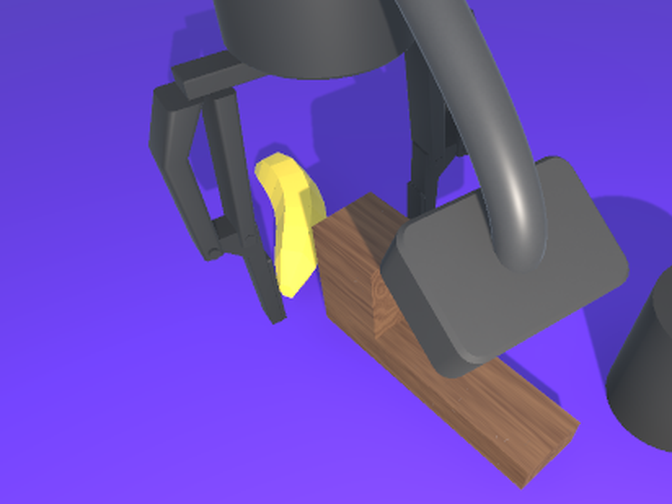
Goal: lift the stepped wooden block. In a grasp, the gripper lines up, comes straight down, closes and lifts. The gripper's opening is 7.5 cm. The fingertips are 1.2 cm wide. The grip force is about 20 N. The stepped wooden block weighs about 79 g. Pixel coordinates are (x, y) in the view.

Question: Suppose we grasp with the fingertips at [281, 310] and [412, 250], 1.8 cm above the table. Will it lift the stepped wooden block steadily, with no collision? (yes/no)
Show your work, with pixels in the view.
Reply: Way in: clear.
The fingers overlap it by 4.1 cm from their tips.
Width at the pads: 3.5 cm
Once gripped, the pads press on it about 5° from head-on.
Weight: about 79 g
Center of mass: [412, 323], 4.4 cm horizontally from the middle of where it's gripped
The pads can hold that.
Answer: yes
